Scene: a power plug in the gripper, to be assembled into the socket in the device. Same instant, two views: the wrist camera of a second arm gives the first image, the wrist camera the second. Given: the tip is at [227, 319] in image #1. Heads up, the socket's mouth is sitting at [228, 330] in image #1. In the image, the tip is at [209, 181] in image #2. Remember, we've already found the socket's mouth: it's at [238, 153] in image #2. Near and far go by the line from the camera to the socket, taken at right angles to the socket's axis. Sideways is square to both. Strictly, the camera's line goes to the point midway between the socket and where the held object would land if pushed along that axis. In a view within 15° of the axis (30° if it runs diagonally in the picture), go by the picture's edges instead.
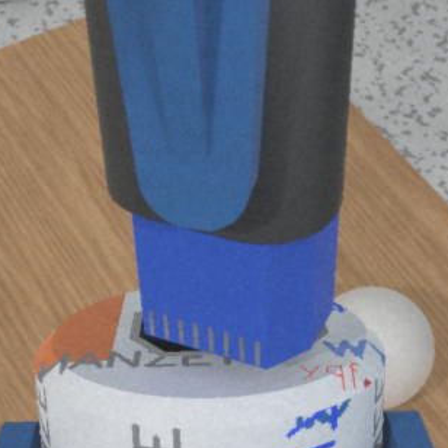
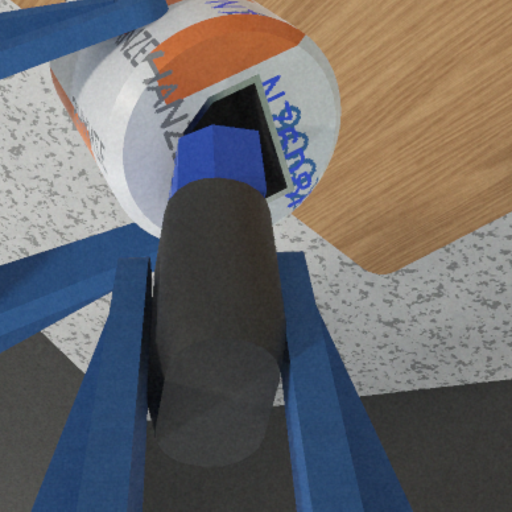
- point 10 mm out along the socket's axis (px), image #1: [227, 252]
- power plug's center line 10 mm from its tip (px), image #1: [225, 248]
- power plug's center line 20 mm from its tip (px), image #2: [211, 259]
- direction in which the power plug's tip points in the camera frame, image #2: [-0.05, -0.48, 0.87]
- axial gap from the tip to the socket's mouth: 4 mm
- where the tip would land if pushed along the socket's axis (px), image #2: [200, 170]
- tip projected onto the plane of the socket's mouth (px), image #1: [228, 352]
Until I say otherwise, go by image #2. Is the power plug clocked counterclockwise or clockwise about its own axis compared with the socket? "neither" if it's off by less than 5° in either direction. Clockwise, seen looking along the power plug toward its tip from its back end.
clockwise
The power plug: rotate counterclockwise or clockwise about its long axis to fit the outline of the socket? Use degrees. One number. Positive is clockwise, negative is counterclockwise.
-26
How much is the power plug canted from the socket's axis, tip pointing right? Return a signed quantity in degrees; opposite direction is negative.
19
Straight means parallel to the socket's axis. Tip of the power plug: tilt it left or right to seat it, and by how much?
Left by 19°
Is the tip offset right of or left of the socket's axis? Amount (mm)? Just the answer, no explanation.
7 mm left
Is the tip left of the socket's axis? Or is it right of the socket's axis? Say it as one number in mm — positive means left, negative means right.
7
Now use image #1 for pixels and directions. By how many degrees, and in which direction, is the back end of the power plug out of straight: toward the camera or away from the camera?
20°, toward the camera
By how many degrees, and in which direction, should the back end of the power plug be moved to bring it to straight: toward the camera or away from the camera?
20°, away from the camera
